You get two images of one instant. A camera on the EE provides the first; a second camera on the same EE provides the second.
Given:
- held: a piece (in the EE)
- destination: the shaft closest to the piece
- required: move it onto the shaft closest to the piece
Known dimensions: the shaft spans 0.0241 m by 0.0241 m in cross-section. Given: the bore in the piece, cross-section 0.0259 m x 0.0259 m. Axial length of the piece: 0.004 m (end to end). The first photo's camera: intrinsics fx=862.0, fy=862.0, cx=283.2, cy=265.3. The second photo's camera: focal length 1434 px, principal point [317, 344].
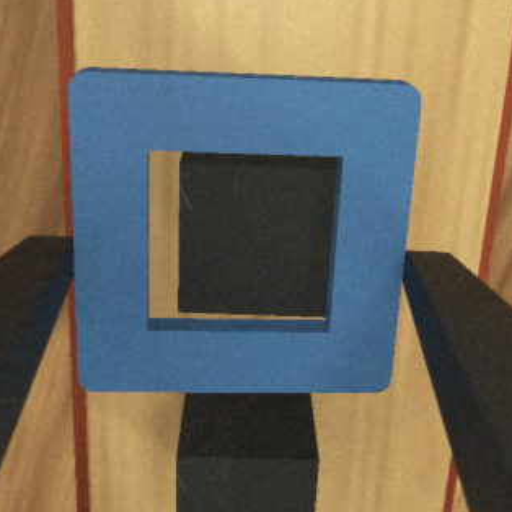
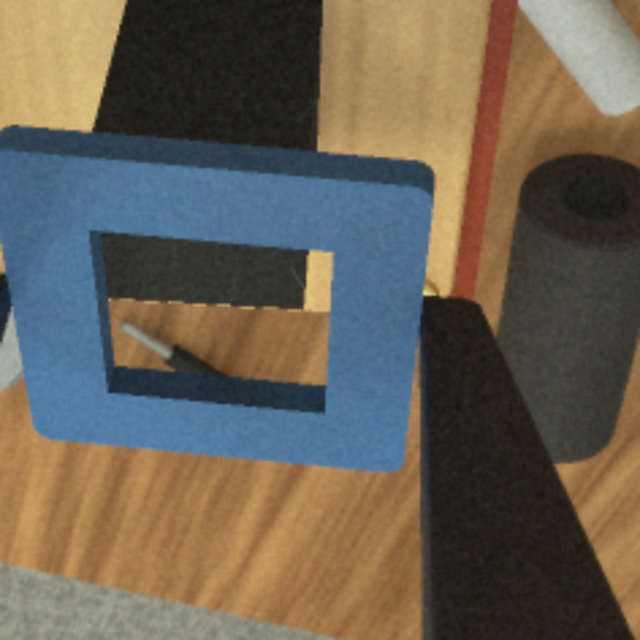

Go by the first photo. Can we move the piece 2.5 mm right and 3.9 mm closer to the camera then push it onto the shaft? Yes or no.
No. That move goes the wrong way. Tilt the piece's back end 3 degrees left, pivoting on its leading end. Shift the piece 2.5 mm right and 3.9 mm farther from the camera. Then guide it straight on.
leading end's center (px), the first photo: [241, 235]
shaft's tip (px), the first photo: [258, 243]
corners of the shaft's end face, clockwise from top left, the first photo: [179, 162], [343, 169], [331, 317], [177, 312]
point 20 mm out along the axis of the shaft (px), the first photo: [259, 296]
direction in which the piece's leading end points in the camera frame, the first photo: [-0.09, -0.36, 0.93]
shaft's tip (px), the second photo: [202, 229]
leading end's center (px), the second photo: [219, 299]
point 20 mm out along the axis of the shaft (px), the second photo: [182, 353]
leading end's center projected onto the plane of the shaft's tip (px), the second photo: [225, 255]
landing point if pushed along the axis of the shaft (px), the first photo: [241, 218]
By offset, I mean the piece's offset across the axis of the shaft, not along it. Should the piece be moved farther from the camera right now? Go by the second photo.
No
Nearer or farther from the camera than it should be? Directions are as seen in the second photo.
farther
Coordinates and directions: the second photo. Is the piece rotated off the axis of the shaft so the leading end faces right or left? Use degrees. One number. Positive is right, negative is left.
3
